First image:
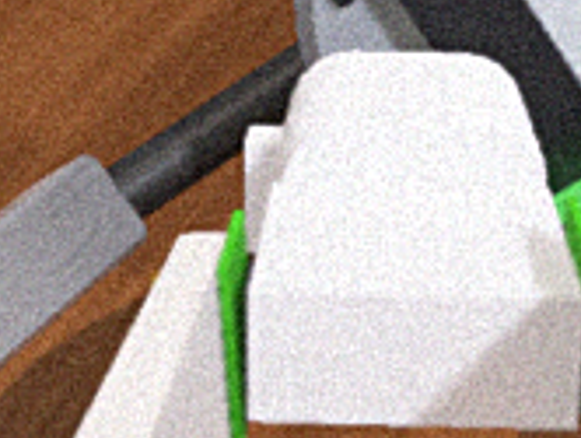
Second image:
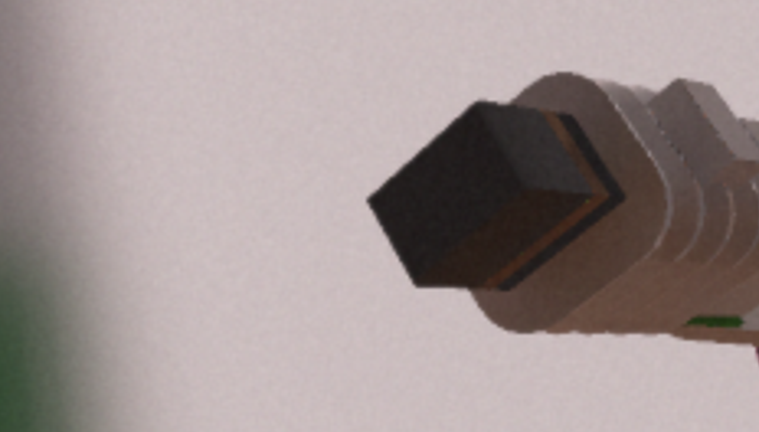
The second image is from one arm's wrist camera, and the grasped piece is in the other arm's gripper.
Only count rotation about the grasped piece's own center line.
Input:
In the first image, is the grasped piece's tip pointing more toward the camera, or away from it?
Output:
Away
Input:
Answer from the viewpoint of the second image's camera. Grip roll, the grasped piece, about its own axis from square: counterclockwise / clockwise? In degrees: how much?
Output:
Counterclockwise, 4°
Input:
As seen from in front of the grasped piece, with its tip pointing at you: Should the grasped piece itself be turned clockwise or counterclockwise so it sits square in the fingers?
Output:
Clockwise
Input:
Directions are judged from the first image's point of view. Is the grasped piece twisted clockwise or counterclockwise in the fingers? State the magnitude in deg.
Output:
Clockwise, 4°
